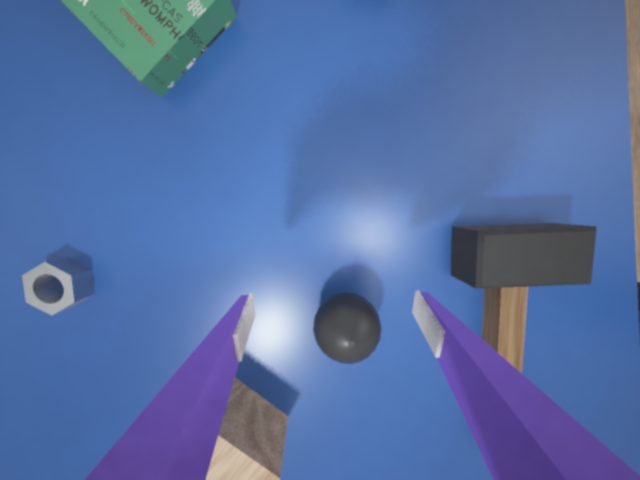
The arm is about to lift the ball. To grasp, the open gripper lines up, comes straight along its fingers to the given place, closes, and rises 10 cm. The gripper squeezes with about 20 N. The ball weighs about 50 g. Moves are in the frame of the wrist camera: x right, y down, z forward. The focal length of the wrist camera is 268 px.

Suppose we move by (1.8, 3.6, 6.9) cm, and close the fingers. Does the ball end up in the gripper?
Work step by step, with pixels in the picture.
Open fingertips: (295, 327) and (406, 325)
Their height above the table: 1.7 cm
Way in: clear.
The fingers overlap it by 3.6 cm from their tips.
Width at the pads: 5.4 cm
Once gripped, the pads press on it head-on.
Weight: about 50 g
Center of mass: (346, 326)
The pads can hold that.
Answer: Yes

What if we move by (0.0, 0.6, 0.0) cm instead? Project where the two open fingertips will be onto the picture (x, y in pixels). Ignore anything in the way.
(254, 314) and (413, 312)

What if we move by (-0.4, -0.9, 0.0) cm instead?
(247, 288) and (406, 286)

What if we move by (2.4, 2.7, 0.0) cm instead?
(295, 349) and (453, 346)

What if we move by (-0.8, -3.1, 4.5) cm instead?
(258, 249) and (383, 247)
